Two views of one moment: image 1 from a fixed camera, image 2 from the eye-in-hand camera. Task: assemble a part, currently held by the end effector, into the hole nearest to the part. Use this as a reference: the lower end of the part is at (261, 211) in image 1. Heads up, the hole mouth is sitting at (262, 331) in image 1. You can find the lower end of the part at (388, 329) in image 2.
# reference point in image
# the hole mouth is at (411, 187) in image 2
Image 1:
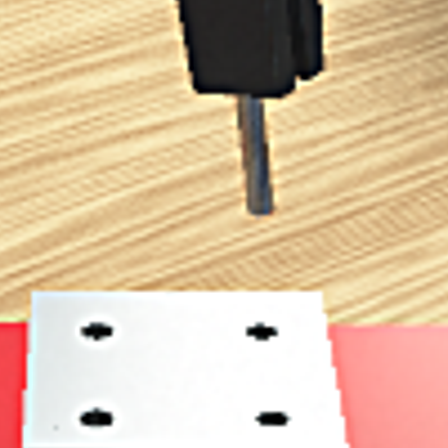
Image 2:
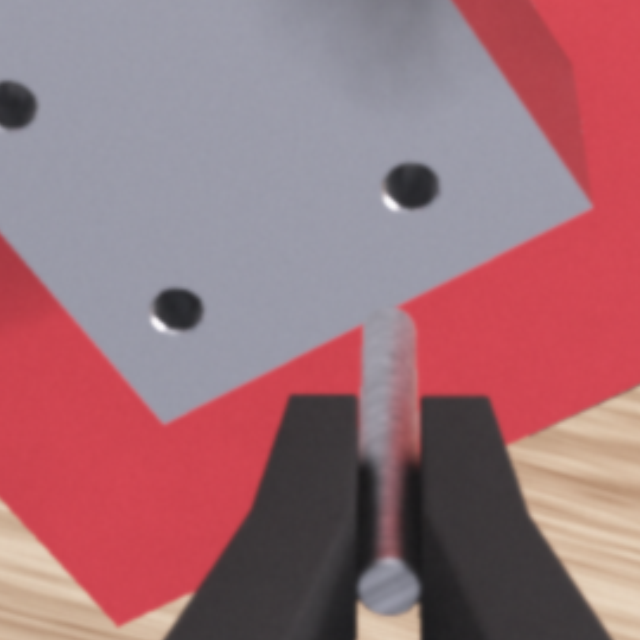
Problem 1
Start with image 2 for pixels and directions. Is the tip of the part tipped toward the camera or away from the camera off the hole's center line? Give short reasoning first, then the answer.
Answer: Tip at (388, 329)
30 mm back along its center line: (388, 497)
If it were straight, that would be at (383, 547)
The difference has a component of 47.1 px toward the camera
At about 9.65 px/mm, that's 47.1 / 9.65 = 4.9 mm
Its rear end leans asin(4.9 / 30) = 9° that way, so its tip points away from the camera
Answer: away
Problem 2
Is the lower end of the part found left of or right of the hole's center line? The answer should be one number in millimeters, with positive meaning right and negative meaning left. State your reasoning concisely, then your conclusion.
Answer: Tip at (388, 329), hole at (411, 187)
Gap along the axis ≈ 25.5 mm
Pushed straight in, it lands at (392, 187)
Its miss has a component of 18.8 px left
Scale that way ≈ 9.57 px/mm
Offset = 18.8 / 9.57 = 2.0 mm
Answer: -2.0
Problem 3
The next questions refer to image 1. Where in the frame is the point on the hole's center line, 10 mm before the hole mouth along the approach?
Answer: (263, 283)
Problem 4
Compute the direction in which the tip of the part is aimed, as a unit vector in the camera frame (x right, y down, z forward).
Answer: [0.11, 0.95, 0.28]
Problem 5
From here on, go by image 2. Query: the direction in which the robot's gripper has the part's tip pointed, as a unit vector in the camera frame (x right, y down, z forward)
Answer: [0.06, -0.35, 0.93]
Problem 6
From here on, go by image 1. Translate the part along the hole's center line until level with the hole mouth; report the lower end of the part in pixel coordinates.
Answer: (256, 336)
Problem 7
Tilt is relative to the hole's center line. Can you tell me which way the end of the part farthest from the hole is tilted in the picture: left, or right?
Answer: Left
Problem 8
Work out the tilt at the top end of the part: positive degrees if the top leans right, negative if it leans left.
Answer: -8°
